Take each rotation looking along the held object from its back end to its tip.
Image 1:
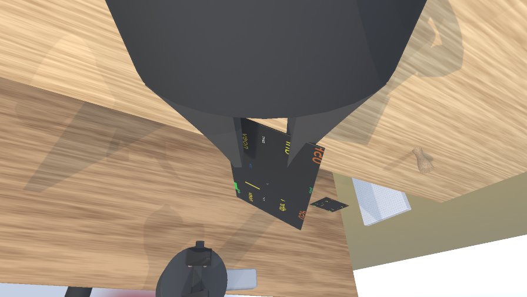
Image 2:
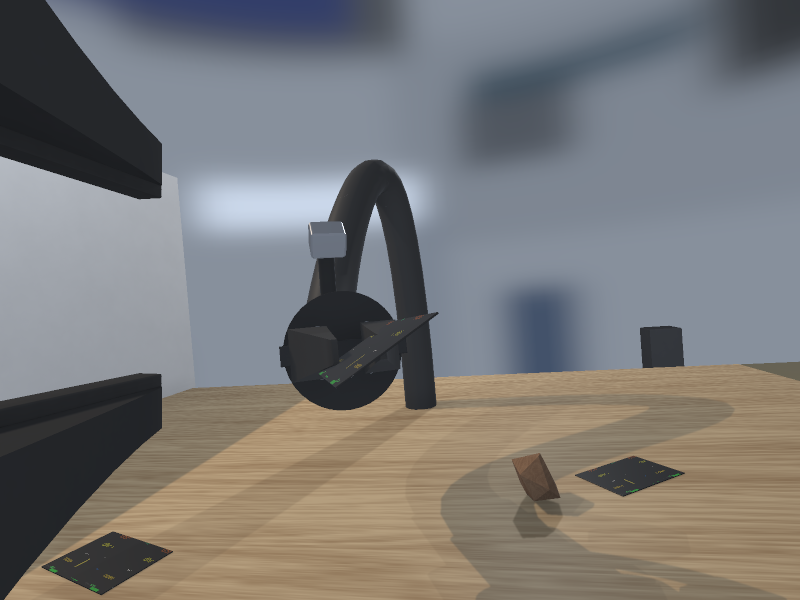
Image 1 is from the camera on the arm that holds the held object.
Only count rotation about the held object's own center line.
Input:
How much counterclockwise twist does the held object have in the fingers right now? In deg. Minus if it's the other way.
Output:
-29
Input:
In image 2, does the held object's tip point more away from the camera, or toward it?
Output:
toward
